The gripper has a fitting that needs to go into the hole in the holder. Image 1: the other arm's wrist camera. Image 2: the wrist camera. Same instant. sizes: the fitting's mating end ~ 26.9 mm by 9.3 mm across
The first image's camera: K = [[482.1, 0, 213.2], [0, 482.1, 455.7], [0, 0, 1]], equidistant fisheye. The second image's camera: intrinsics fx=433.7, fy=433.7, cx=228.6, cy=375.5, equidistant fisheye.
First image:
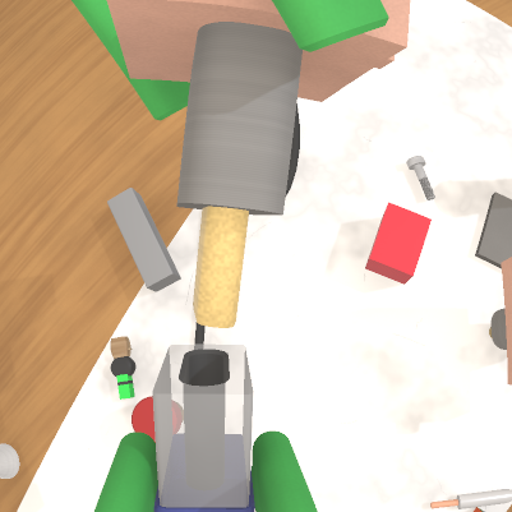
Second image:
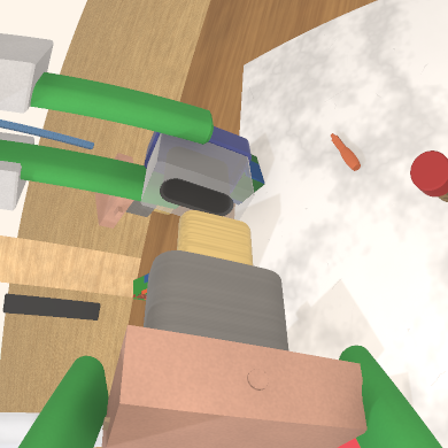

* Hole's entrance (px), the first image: (205, 365)
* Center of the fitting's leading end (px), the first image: (212, 316)
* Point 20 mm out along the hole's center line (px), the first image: (204, 283)
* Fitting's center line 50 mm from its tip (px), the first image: (234, 119)
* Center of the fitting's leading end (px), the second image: (215, 224)
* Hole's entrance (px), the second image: (197, 198)
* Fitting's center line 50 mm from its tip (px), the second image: (215, 341)
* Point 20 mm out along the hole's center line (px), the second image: (196, 230)
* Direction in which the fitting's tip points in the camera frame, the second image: [-0.02, -0.90, 0.44]
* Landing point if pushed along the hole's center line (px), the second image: (214, 207)
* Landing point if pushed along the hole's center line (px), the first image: (212, 356)
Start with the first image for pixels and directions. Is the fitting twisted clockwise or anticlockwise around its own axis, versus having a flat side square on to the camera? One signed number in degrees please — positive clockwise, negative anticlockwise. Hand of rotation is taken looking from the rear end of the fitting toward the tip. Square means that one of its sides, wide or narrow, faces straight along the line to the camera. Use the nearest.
-6
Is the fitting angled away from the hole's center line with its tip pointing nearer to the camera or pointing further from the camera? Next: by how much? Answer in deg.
Nearer, 1 deg
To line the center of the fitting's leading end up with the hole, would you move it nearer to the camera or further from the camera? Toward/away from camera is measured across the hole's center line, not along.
Nearer
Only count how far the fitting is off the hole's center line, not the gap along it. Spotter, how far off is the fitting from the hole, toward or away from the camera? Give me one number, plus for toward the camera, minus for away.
-7.9 mm
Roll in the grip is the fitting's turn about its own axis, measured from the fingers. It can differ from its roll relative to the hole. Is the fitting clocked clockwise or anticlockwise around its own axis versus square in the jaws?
Clockwise
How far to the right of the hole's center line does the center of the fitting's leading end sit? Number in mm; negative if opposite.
+1.9
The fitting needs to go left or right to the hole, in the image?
Left
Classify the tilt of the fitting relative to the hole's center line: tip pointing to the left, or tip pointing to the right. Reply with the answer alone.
Left
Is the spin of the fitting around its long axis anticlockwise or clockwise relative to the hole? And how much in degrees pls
Anticlockwise, 6 deg
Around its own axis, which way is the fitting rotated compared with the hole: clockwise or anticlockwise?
Anticlockwise
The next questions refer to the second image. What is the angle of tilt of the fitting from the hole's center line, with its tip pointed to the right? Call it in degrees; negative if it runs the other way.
+1
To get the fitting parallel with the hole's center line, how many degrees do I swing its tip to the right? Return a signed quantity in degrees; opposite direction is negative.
-1
